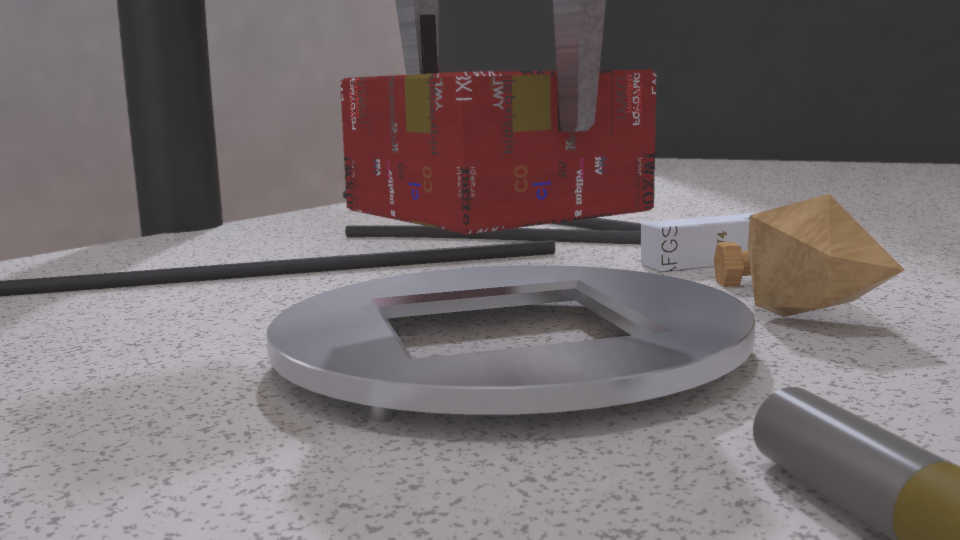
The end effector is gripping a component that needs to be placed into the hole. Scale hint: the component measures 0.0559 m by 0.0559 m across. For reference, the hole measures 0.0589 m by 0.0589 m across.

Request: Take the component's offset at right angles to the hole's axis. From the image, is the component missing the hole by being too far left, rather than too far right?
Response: Yes
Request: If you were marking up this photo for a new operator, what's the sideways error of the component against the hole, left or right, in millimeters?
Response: Left, 2.1 mm
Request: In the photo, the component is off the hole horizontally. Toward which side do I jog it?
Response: The right side
